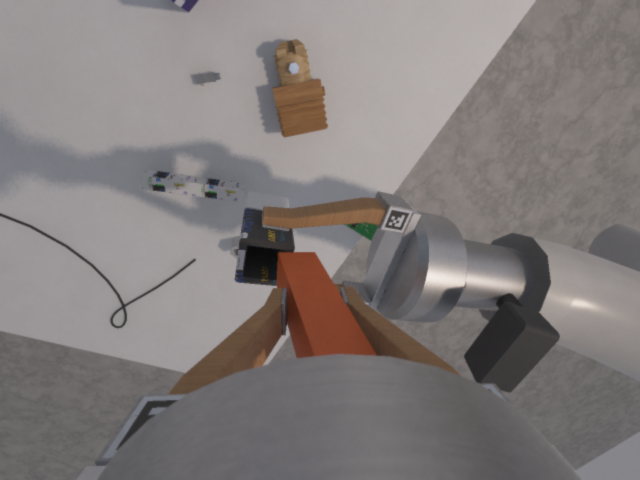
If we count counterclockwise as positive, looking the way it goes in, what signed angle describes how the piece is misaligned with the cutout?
6°

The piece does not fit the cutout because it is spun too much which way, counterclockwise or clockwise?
counterclockwise

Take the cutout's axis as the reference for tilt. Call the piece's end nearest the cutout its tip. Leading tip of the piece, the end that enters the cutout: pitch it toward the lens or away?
Toward the lens

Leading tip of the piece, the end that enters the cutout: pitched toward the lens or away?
Away

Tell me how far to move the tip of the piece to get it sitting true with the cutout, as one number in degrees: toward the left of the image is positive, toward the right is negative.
-7°

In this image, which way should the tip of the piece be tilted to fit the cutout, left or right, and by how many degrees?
Right, 7 degrees

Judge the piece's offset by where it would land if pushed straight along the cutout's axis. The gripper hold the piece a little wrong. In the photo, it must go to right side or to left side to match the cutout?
Left side

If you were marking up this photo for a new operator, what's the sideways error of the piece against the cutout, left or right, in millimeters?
Right, 17 mm

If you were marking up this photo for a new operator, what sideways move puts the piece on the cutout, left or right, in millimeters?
Left, 17 mm

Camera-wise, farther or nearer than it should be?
Farther

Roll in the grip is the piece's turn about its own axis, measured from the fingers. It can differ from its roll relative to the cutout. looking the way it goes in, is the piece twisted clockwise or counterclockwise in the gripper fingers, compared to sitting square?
clockwise
